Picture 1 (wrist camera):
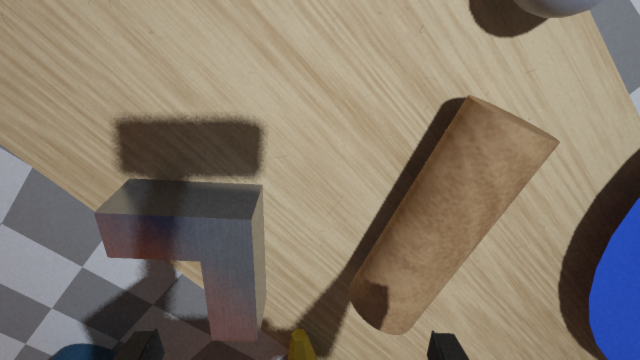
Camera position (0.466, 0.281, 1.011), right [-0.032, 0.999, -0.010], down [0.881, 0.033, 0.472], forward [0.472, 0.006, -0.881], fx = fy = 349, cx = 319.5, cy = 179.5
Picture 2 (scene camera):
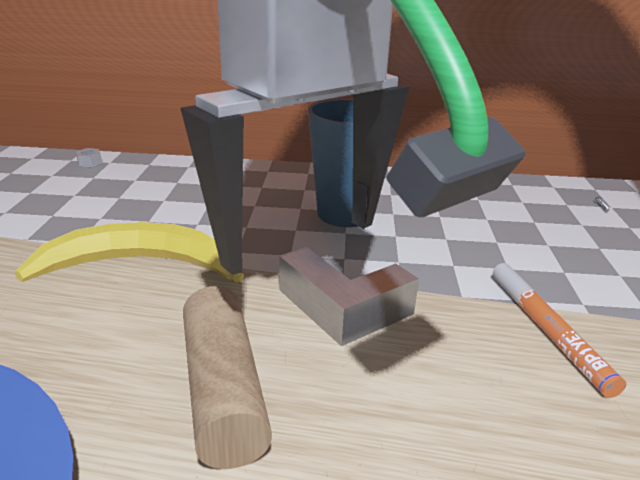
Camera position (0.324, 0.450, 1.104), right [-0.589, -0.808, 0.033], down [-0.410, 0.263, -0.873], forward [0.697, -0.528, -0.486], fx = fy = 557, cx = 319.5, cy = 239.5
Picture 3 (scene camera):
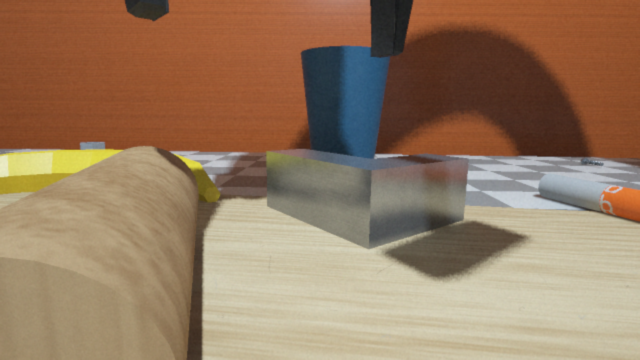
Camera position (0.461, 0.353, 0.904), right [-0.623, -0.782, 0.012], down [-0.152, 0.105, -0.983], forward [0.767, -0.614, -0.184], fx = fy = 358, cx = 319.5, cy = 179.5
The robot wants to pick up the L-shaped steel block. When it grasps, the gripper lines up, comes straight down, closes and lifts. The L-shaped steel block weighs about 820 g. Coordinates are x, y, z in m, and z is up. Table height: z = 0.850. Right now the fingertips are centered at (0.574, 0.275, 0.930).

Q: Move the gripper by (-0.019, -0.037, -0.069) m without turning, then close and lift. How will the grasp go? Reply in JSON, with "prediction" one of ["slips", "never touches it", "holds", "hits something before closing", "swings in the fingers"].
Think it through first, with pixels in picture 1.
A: Open fingertips: (135, 192) and (324, 193)
Their height above the table: 0.011 m
Way in: a finger hits the L-shaped steel block at (111, 213).
Answer: {"prediction": "hits something before closing"}
